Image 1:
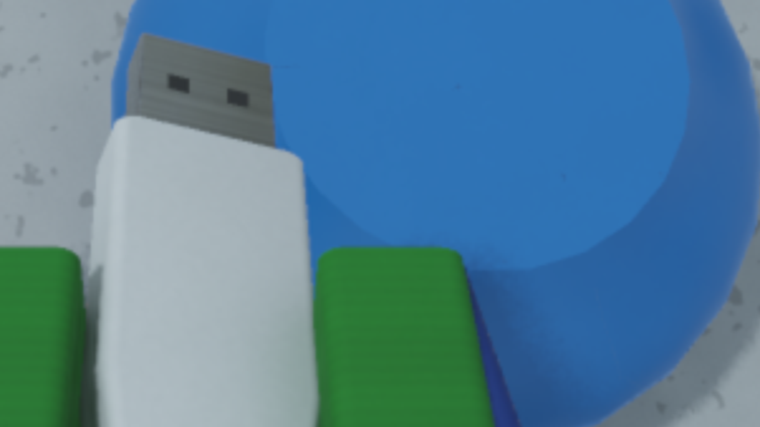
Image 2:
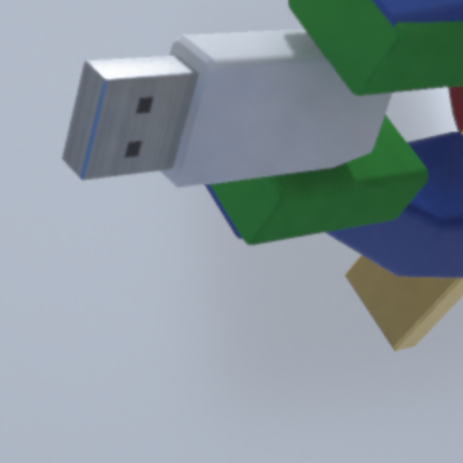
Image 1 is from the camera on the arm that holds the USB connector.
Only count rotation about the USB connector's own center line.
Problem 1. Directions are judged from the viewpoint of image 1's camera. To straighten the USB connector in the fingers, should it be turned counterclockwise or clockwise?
Counterclockwise

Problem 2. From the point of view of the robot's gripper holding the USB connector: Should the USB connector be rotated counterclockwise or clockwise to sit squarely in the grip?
Counterclockwise

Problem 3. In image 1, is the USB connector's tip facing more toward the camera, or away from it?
Away

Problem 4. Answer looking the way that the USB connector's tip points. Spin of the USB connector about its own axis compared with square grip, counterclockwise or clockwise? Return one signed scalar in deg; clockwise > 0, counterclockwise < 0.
18
